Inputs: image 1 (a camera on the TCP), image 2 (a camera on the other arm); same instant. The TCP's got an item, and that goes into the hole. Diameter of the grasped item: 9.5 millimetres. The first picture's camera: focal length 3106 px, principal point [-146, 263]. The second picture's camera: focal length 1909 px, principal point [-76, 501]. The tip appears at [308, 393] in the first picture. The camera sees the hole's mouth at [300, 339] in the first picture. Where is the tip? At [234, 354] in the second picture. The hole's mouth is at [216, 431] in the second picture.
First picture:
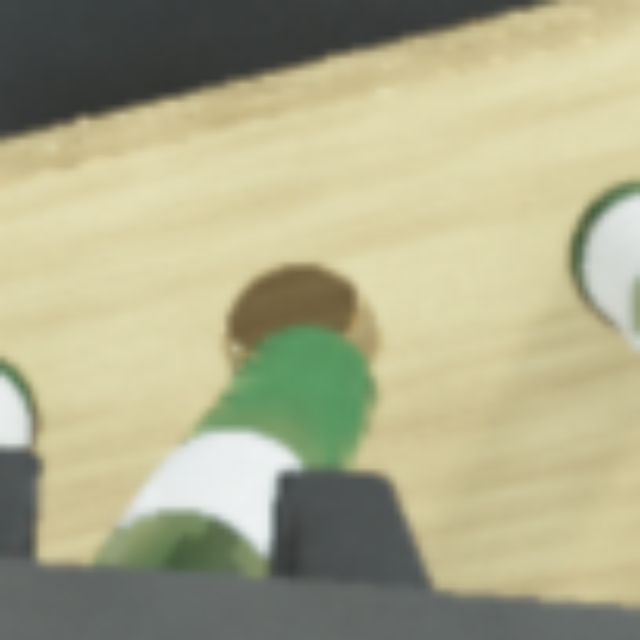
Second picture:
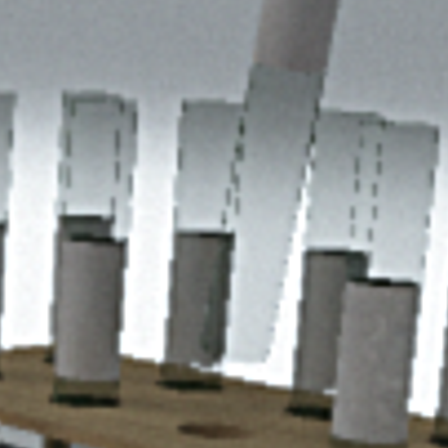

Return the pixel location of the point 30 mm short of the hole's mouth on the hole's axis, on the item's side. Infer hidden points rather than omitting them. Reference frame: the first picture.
[325, 416]
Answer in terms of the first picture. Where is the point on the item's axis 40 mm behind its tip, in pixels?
[231, 521]
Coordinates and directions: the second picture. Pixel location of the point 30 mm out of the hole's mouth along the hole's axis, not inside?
[234, 211]
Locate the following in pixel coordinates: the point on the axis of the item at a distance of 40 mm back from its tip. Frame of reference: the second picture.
[290, 59]
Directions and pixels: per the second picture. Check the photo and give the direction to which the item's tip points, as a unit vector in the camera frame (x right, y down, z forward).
[-0.12, 0.92, 0.36]
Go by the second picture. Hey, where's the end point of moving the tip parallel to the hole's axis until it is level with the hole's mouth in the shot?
[227, 430]
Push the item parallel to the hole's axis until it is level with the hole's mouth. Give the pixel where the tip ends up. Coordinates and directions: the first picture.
[300, 367]
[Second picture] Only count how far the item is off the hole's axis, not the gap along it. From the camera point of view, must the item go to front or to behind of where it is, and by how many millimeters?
To front, 1.2 mm
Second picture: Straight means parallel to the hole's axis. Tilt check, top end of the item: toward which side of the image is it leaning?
Right
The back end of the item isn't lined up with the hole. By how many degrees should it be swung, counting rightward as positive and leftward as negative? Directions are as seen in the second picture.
-6°
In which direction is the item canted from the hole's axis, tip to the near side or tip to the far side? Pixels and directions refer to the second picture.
far side
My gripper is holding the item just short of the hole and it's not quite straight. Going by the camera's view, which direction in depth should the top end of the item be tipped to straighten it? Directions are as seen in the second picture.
Away from the camera
